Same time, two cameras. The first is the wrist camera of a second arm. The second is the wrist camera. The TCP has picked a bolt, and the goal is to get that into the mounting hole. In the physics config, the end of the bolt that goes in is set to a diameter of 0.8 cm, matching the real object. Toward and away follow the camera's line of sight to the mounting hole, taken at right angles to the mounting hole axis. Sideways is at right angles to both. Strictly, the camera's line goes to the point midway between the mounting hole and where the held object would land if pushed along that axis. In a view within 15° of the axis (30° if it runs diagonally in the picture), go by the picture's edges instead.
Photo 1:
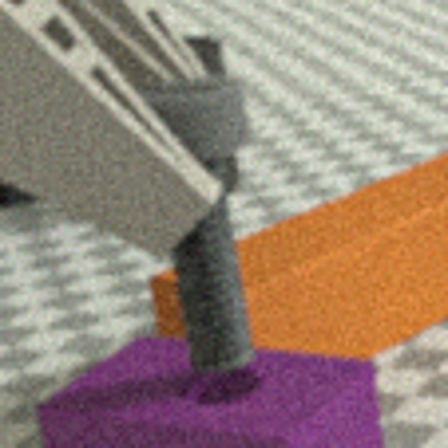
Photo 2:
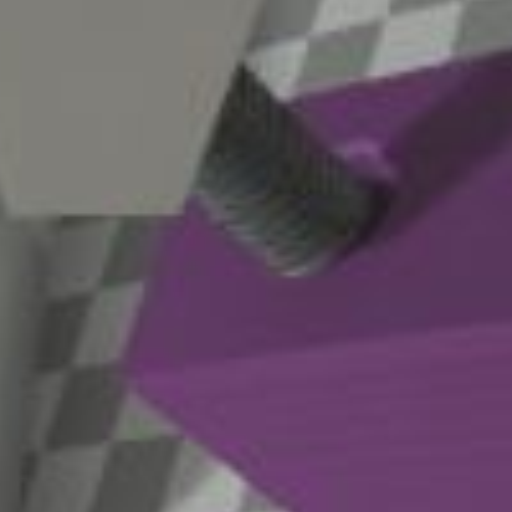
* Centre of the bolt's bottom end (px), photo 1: (222,360)
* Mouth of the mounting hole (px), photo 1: (218,386)
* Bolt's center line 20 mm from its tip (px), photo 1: (193,197)
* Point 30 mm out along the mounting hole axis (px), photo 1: (183,137)
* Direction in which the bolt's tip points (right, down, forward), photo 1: [0.15, 0.94, 0.29]
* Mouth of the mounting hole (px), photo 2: (331,205)
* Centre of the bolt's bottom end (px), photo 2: (315,225)
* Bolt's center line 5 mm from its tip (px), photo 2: (269,180)
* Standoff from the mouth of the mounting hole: 1.8 mm
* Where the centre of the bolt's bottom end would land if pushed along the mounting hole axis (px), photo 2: (332,241)
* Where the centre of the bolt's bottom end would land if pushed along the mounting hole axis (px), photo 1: (224,374)
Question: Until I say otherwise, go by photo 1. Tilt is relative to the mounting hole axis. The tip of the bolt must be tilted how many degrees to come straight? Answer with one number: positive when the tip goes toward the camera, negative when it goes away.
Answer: -2°
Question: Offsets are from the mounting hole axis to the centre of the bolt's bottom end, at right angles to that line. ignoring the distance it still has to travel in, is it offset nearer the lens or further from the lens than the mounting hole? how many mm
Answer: further from the lens, 3.0 mm
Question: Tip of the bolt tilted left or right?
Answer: Right
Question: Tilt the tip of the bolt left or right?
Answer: Left
